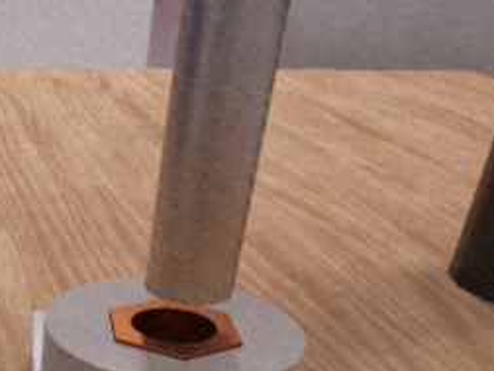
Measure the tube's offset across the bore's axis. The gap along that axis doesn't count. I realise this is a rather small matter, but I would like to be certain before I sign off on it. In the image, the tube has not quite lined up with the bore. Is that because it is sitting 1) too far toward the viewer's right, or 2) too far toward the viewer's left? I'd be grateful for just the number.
1

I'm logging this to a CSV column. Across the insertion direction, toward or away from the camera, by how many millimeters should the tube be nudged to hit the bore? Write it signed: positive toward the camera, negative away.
3.1

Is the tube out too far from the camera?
Yes
